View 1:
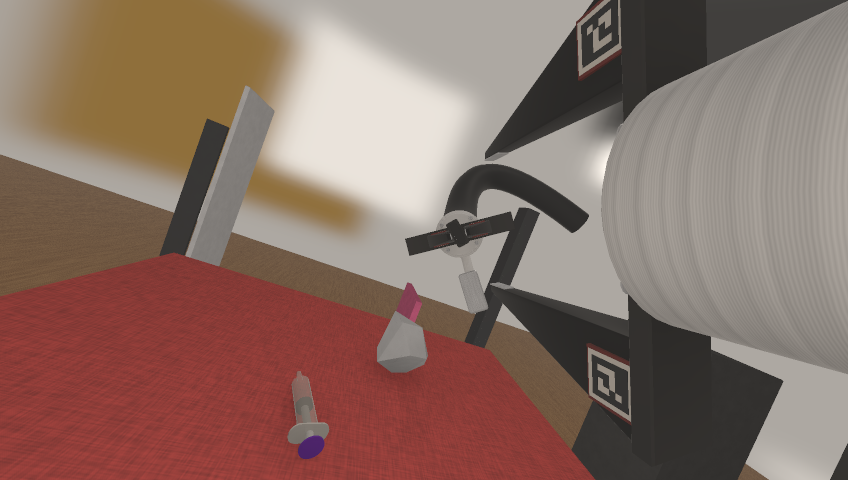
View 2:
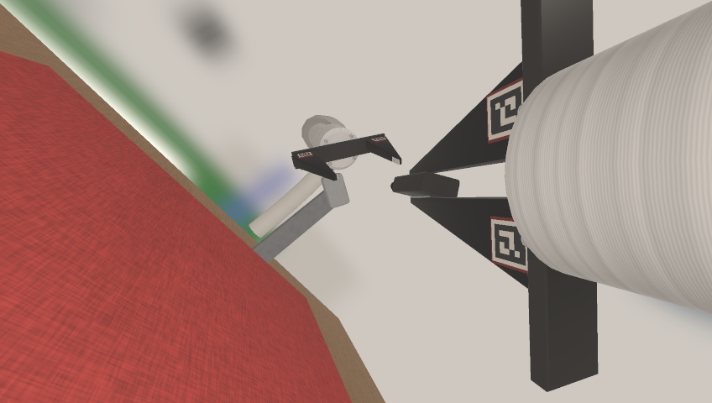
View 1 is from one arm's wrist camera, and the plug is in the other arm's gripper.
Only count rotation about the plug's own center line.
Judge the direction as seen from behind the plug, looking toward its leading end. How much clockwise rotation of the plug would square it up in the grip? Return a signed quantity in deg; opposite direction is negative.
-15.0

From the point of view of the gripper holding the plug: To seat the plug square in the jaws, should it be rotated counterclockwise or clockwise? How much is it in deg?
counterclockwise, 15.0 degrees

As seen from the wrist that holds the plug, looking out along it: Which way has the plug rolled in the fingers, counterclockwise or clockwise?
clockwise

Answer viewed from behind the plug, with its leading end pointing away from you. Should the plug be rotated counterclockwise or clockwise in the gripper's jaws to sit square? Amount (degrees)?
counterclockwise, 15.0 degrees
